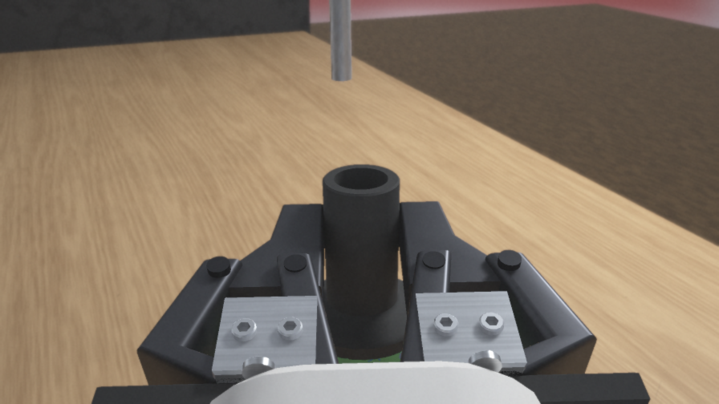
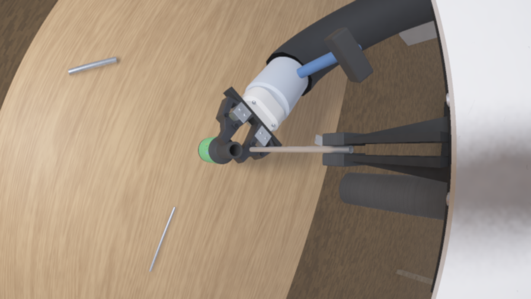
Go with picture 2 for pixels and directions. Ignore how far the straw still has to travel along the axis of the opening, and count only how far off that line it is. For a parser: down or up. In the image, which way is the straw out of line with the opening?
up

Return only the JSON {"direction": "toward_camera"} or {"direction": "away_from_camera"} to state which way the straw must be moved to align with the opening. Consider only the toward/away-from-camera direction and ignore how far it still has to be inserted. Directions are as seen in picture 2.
{"direction": "toward_camera"}

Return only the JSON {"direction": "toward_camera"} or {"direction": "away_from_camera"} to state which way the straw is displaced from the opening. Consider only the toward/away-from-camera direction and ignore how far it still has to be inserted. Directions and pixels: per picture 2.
{"direction": "away_from_camera"}

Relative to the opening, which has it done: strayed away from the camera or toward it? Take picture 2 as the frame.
away
